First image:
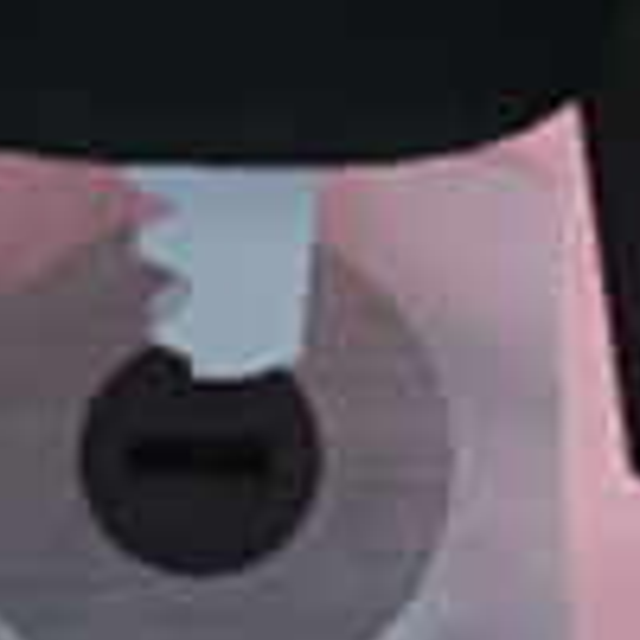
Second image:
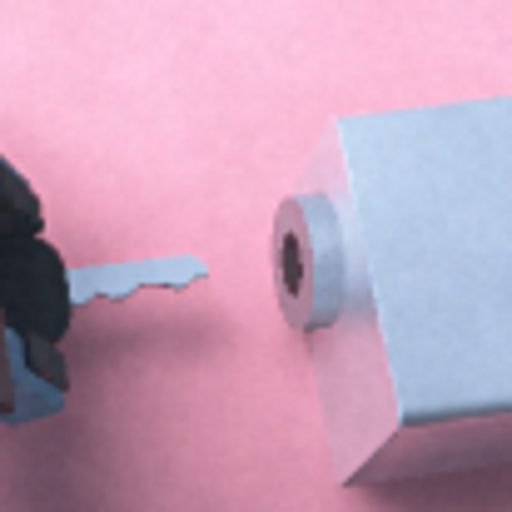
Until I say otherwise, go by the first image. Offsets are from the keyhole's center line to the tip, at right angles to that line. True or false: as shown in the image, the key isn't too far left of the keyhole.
True
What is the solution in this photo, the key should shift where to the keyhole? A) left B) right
A
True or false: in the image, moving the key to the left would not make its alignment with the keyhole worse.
True
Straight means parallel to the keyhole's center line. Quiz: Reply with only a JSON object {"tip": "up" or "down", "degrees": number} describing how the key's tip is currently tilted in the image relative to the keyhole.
{"tip": "down", "degrees": 2}
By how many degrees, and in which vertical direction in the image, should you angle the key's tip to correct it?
2° up
